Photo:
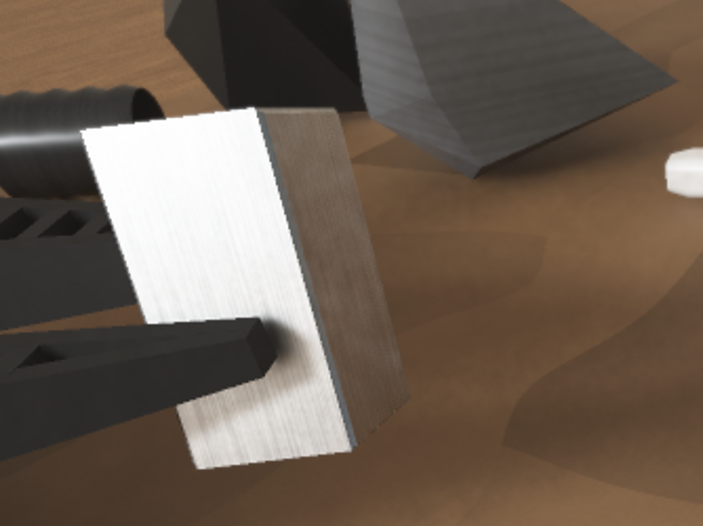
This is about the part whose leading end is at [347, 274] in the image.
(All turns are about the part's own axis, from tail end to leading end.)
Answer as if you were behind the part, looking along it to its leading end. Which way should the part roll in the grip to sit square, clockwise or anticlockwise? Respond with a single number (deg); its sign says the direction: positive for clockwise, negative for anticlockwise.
16.0

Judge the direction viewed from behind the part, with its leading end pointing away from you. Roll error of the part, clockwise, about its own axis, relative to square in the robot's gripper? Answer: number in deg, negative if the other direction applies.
-16.0

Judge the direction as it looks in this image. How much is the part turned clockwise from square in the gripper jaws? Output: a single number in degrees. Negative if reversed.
16.0

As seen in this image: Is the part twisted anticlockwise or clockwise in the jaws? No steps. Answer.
Clockwise
